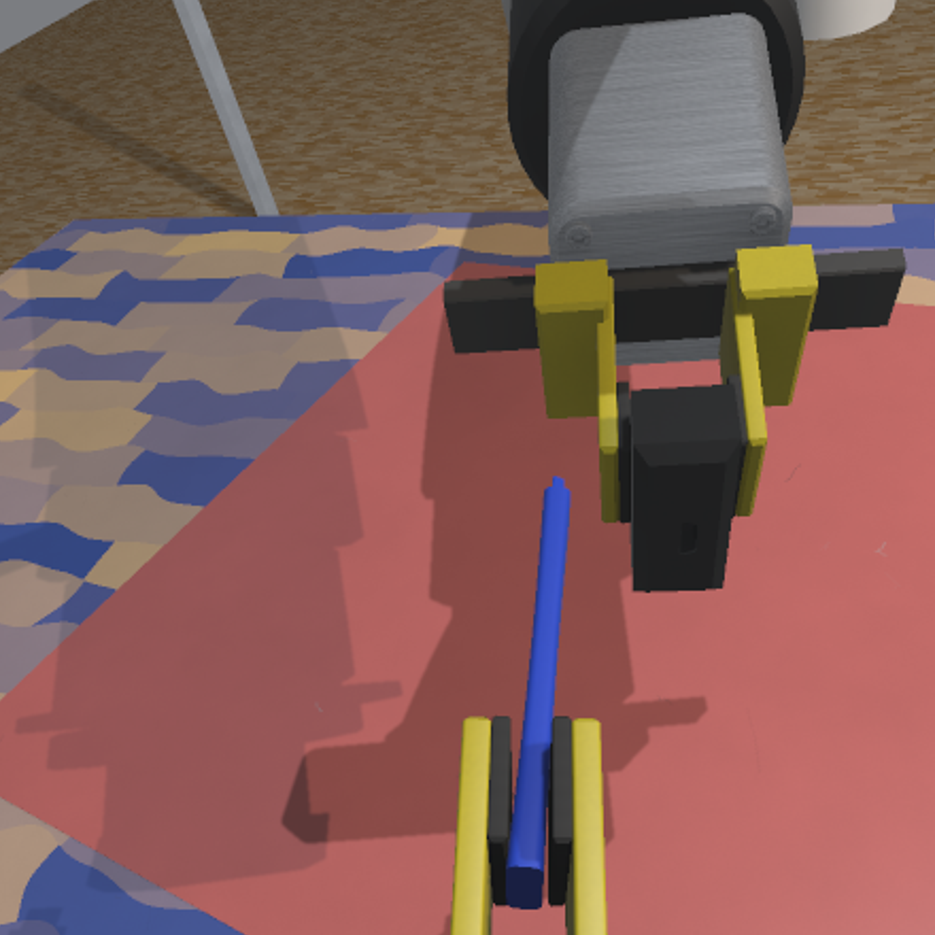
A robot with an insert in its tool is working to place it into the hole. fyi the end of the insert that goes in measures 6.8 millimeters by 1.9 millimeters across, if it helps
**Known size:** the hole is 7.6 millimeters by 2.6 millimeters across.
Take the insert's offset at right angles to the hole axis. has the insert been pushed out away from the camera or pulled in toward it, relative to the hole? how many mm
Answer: pulled in toward the camera, 16 mm
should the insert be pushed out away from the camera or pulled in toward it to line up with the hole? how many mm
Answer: pushed out away from the camera, 16 mm
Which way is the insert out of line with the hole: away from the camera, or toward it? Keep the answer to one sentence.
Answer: It is out of line toward the camera.
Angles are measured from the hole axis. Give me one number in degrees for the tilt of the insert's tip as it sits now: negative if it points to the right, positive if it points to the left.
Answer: -2°
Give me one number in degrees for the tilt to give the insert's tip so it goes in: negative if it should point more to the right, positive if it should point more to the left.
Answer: +2°
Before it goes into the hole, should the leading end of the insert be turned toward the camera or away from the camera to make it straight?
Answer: toward
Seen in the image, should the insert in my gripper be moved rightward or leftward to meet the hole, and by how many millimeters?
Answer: Rightward, 22 mm
